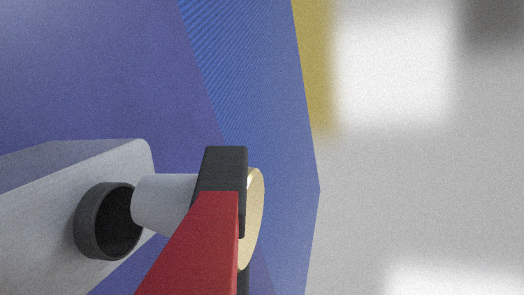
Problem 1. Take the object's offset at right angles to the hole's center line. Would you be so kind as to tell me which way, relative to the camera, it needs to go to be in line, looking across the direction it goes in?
Toward the camera

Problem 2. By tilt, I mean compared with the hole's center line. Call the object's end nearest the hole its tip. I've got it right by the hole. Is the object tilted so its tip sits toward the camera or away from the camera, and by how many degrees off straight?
Tip toward the camera, 6.9°

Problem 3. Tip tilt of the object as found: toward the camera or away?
As found, the tip is tilted 6.9° toward the camera.

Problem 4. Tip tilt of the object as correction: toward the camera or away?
As correction, the tip should be tilted 6.9° away from the camera.

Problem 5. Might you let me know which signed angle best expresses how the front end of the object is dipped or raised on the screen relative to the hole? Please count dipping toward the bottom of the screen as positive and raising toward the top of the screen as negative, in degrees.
-7.4°

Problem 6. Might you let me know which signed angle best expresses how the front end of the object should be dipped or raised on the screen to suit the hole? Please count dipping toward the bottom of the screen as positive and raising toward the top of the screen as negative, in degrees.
+7.4°

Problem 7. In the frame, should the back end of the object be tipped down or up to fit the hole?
up

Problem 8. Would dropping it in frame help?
Yes

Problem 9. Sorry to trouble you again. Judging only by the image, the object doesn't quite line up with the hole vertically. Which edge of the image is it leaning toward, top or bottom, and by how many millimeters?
Top, 7.8 mm

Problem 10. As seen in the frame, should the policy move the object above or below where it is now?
Below
